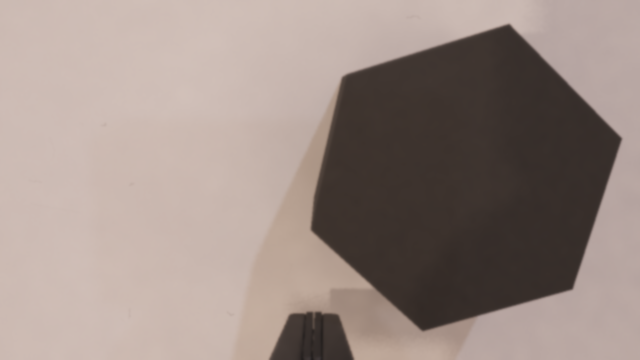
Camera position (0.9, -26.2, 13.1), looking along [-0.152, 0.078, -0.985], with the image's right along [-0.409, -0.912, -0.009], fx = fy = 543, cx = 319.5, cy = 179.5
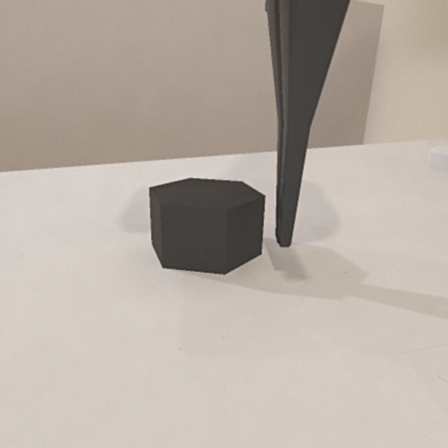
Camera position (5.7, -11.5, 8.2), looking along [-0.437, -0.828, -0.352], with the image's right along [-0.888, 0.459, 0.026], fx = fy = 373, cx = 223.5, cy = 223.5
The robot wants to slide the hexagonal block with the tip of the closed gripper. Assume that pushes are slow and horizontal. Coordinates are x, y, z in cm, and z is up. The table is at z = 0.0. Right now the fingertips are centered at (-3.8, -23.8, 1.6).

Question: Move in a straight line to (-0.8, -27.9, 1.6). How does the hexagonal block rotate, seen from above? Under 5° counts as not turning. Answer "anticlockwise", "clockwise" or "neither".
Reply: clockwise

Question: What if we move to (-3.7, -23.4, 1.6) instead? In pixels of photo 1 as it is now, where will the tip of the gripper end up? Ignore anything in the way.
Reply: (295, 324)
